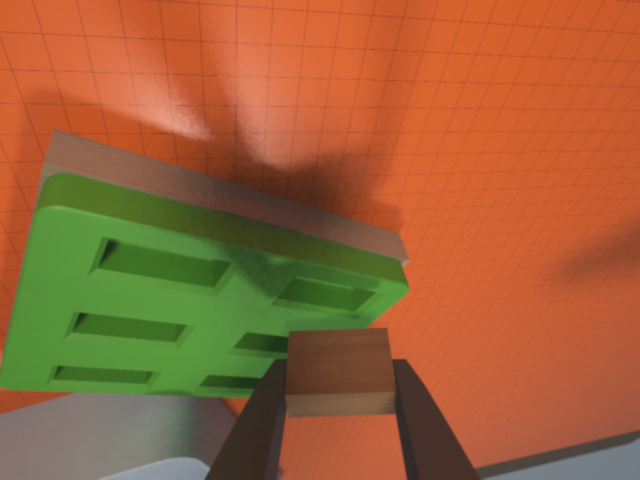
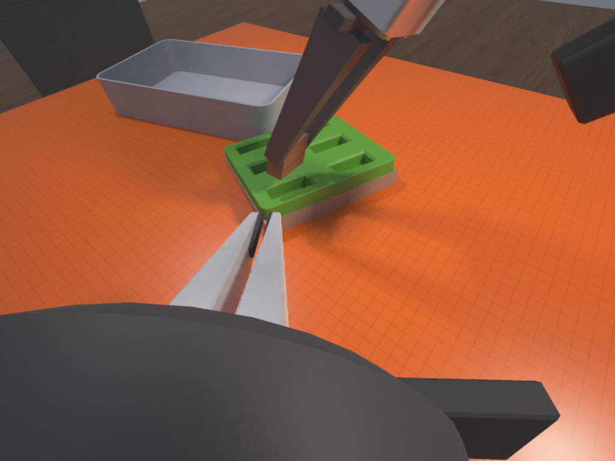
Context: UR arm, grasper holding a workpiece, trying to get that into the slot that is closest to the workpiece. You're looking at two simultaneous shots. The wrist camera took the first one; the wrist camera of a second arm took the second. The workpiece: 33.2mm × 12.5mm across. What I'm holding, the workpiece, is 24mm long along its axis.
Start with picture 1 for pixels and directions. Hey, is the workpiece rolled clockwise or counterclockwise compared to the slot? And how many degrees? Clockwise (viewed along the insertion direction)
34° counterclockwise

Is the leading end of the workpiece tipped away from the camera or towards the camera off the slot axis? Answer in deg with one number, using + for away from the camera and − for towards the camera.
14

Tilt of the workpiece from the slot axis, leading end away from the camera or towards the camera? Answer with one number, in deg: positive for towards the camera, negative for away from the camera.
-14

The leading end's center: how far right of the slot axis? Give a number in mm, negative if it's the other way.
-0.3

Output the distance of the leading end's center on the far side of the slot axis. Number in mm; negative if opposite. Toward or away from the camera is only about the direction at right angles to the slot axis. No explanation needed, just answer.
1.0

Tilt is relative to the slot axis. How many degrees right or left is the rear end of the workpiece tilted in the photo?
8° left.
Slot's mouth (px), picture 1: (329, 299)
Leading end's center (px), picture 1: (338, 341)
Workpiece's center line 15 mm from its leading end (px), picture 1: (340, 378)
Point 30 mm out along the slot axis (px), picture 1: (347, 377)
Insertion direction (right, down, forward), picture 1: [-0.18, -0.76, 0.62]
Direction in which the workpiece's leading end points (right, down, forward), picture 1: [0.00, -0.62, 0.78]
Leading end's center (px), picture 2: (285, 167)
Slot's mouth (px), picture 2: (289, 185)
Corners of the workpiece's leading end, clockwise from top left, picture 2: (266, 173), (289, 156), (302, 162), (280, 180)
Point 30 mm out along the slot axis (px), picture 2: (283, 152)
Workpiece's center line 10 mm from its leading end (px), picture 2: (287, 156)
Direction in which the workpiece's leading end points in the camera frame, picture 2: [-0.20, 0.71, 0.67]
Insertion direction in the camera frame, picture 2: [0.08, 0.69, 0.72]
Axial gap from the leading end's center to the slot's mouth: 16.4 mm
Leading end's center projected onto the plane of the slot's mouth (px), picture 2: (288, 185)
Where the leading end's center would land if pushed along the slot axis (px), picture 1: (328, 300)
